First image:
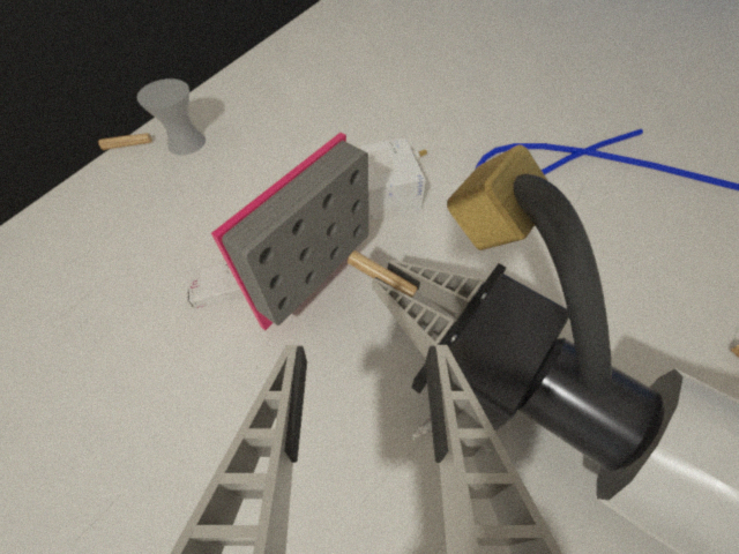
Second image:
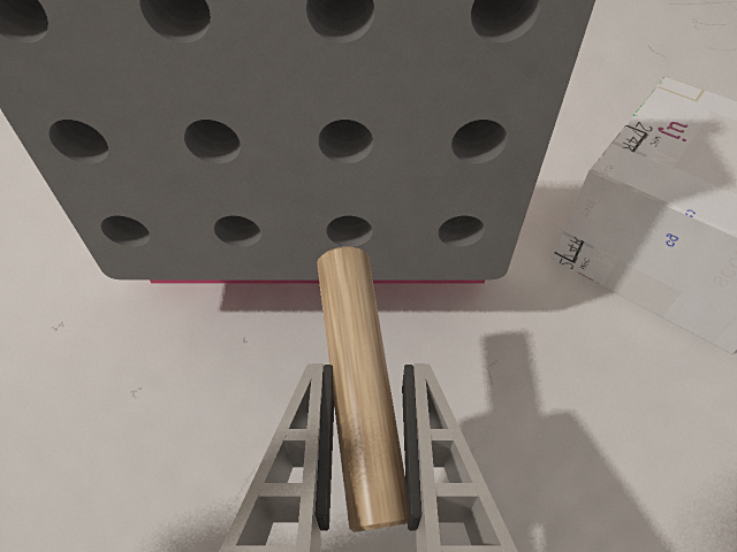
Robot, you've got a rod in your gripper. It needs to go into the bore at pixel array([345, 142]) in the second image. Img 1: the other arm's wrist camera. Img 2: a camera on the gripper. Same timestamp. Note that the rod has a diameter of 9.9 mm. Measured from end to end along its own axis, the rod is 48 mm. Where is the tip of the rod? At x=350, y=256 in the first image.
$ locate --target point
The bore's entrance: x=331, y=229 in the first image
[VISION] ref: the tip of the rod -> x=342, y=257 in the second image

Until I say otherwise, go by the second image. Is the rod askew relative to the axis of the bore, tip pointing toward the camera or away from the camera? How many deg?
12 degrees toward

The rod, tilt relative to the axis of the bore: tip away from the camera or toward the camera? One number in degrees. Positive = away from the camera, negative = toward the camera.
-12

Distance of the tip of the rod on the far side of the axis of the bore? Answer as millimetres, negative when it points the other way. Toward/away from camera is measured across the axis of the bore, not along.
15.4

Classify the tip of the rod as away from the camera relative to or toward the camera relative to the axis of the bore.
Away

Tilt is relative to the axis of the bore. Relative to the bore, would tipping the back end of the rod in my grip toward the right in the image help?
No

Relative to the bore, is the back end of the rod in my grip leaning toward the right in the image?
Yes
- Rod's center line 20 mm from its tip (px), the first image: x=377, y=272
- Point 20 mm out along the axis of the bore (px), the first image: x=356, y=244
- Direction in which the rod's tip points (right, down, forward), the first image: [-0.85, -0.51, 0.08]
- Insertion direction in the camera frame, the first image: [-0.79, -0.51, 0.34]
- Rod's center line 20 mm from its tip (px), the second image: x=357, y=357
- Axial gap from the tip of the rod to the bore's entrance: 15.1 mm
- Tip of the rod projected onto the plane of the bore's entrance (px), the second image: x=344, y=201
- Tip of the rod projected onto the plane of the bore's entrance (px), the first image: x=333, y=245
